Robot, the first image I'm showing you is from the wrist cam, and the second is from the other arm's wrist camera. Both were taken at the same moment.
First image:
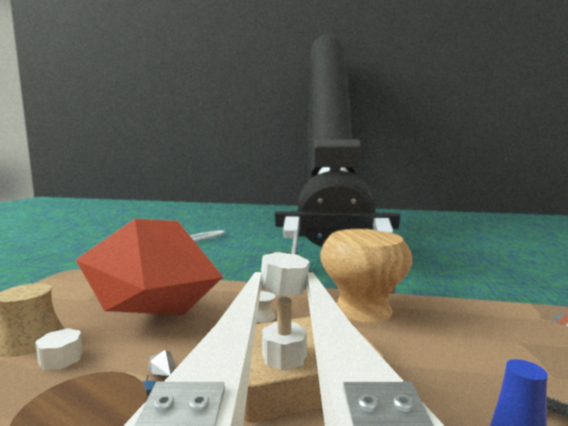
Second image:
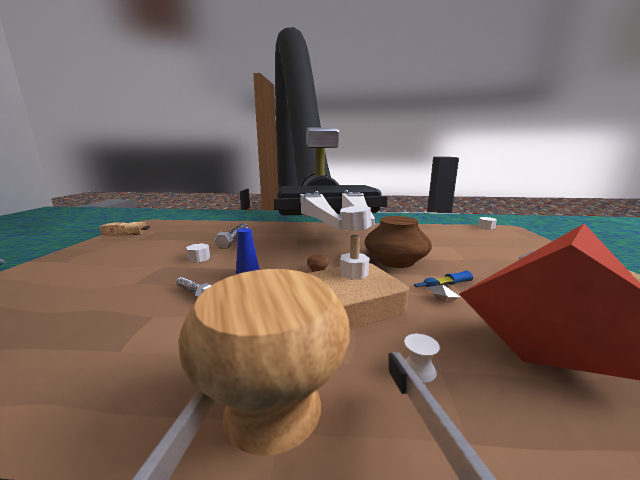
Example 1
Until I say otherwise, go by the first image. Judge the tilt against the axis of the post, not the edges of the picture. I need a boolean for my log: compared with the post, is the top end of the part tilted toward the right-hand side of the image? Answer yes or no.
yes
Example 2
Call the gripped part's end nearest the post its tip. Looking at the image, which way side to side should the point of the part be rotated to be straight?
Right
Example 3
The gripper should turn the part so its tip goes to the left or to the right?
So the tip goes to the right.
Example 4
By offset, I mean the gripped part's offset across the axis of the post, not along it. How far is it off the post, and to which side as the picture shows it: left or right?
0.8 mm to the left
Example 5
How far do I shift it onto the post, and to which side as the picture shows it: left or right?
0.8 mm to the right
